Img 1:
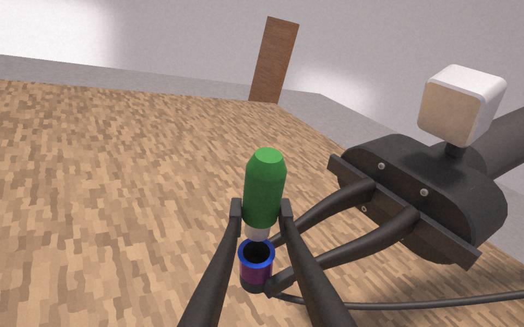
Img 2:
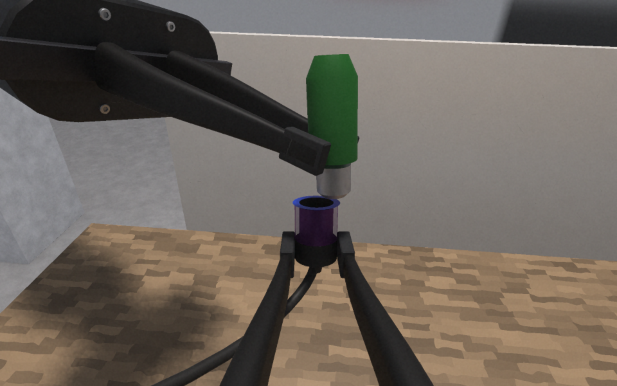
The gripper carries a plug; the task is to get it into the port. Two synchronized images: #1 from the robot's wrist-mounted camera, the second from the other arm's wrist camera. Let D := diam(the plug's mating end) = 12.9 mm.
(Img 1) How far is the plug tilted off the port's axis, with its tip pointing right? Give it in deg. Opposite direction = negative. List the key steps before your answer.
Tip at [256, 233]
30 mm back along its center line: [263, 190]
If it were straight, that would be at [257, 189]
The difference has a component of 5.4 px right
At about 2.23 px/mm, that's 5.4 / 2.23 = 2.4 mm
Its tail end leans asin(2.4 / 30) = 5° that way, so its tip points left
Answer: -5
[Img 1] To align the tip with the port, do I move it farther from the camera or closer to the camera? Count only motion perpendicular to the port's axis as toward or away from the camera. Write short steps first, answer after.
Img 1: tip at [256, 233], port at [256, 251]
Img 2: tip at [333, 194], port at [316, 202]
Let g be the gap along the axis, d the offset away from img 1's camera, and s the offset to the right in img 1
s ≈ -0.2 mm
In img 1 it looks 8.8 mm out along the axis: 0.6 g + 0.8 d = 8.8
In img 2 it looks 2.9 mm out along the axis: 0.96 g - 0.16 d - 0.25 s = 2.9
Solving: g = 4.3 mm, d = 7.8 mm
Answer: Closer
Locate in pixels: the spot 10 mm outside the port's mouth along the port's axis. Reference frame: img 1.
[256, 238]
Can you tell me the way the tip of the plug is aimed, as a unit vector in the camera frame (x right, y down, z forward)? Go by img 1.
[-0.10, 0.79, 0.60]
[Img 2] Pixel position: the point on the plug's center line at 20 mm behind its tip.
[332, 142]
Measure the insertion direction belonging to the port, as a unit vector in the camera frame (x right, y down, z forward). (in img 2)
[0.00, 0.96, 0.28]
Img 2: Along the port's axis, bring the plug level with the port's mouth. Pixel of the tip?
[333, 205]
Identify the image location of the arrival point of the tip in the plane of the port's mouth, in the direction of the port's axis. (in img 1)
[256, 239]
